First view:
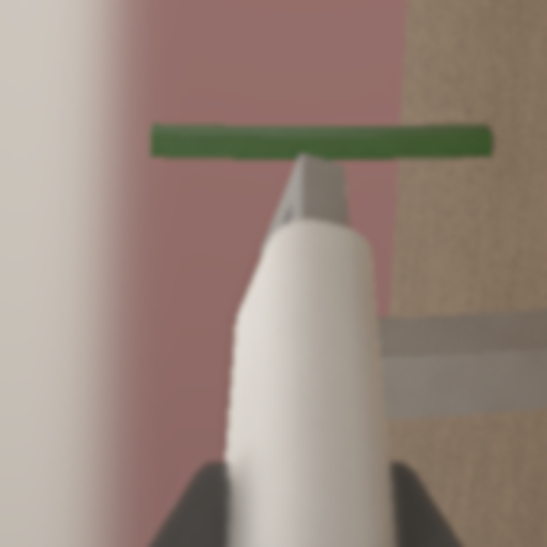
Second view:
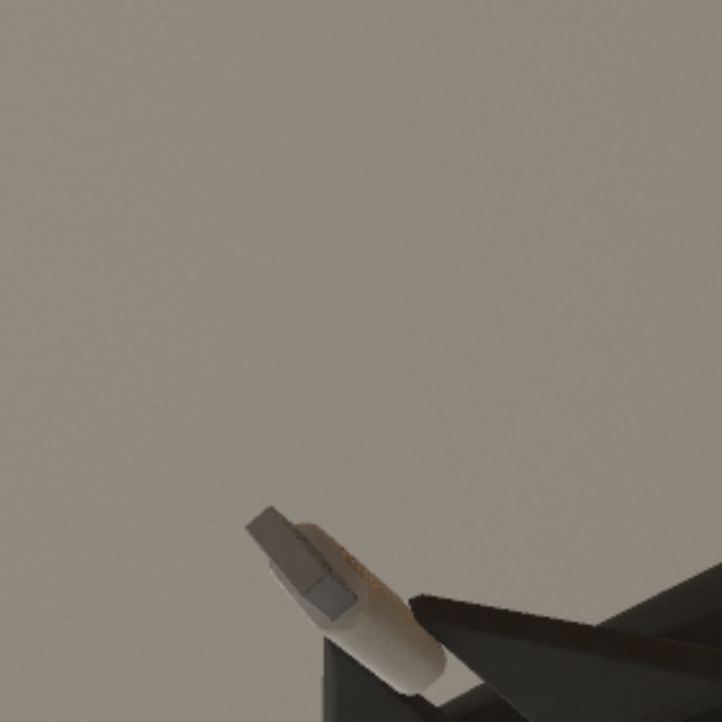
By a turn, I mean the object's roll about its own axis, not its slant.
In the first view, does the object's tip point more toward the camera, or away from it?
away
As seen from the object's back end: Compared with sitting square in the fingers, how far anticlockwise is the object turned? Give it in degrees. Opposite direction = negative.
-18
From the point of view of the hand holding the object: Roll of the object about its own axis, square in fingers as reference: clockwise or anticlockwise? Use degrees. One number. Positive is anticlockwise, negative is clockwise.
-18
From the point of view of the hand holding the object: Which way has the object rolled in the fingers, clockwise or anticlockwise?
clockwise
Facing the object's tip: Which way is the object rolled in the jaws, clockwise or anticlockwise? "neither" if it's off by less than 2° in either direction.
anticlockwise
